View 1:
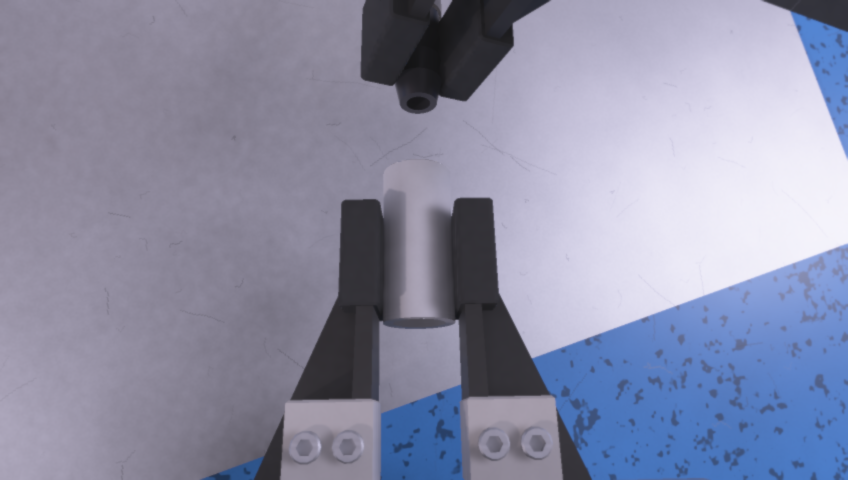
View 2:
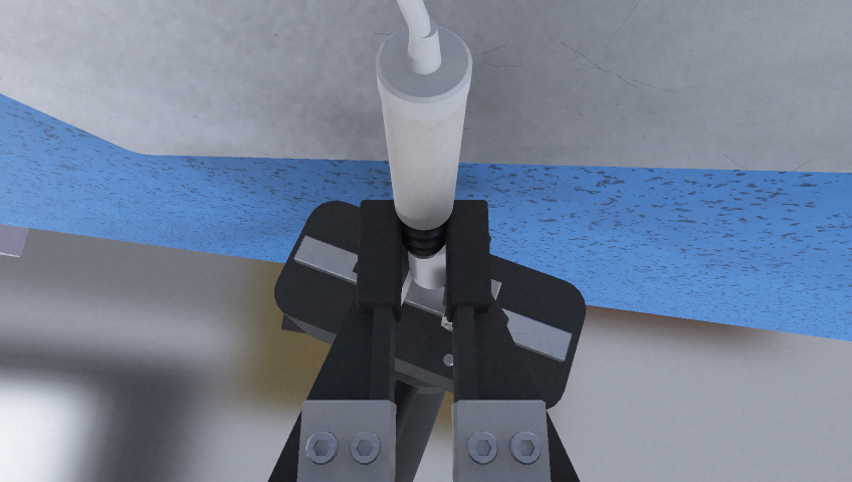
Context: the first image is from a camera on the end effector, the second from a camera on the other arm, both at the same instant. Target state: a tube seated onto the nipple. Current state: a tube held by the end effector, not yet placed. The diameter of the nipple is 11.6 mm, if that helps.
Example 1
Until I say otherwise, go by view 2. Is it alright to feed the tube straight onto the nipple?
Not yet. Move the tube 3 mm left and 9 mm to the near side. Then push it straight on.
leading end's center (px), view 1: [416, 173]
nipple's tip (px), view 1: [418, 103]
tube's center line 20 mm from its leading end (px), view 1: [417, 250]
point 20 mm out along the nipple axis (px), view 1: [419, 179]
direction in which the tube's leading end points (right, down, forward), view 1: [-0.02, -0.95, 0.32]
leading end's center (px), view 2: [433, 229]
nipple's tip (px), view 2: [423, 243]
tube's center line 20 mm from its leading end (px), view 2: [432, 251]
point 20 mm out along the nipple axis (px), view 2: [423, 266]
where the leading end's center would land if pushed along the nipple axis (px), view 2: [434, 210]
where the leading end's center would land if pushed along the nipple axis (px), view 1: [415, 125]
